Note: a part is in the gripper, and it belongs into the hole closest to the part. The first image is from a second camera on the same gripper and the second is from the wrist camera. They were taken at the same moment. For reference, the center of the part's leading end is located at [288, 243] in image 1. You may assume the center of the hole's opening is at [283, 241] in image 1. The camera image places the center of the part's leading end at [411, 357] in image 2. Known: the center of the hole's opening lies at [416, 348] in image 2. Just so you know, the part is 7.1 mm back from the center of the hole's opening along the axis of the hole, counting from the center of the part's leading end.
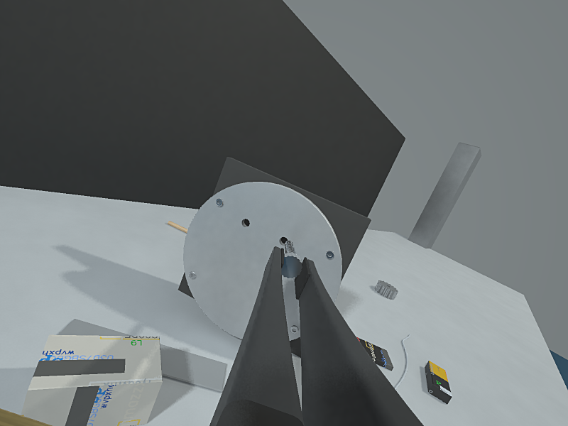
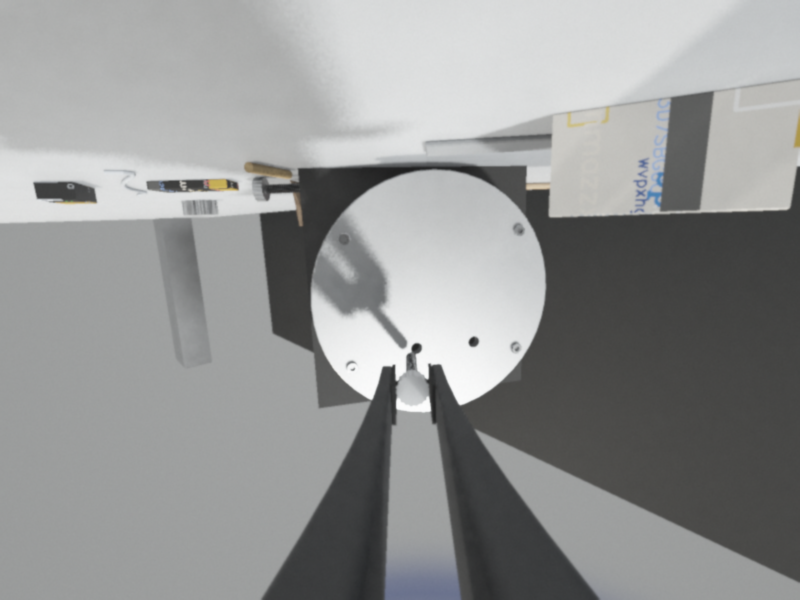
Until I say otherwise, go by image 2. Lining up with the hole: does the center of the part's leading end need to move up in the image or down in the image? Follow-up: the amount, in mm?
Up, 2.2 mm
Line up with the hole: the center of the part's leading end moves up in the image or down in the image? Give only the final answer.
Up
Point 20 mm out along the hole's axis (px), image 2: [427, 360]
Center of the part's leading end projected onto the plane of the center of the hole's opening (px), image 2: [407, 352]
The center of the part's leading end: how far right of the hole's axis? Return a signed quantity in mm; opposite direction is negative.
-5.1
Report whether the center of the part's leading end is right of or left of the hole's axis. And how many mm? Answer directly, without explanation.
Left, 5.1 mm
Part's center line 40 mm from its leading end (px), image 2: [412, 388]
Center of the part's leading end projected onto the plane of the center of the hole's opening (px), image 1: [290, 241]
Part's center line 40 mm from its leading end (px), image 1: [290, 265]
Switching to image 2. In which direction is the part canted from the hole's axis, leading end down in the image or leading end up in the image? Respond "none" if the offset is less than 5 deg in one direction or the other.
none
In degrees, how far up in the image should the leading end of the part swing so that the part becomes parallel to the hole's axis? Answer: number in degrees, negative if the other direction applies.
0
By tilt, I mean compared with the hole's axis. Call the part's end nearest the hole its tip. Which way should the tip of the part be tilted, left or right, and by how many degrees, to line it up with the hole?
Left, 14 degrees
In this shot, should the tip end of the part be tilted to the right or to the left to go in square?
It should be tilted to the left.
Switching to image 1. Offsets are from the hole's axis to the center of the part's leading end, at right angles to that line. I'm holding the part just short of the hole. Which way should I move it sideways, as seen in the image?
Left.
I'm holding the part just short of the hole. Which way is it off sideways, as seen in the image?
Right.
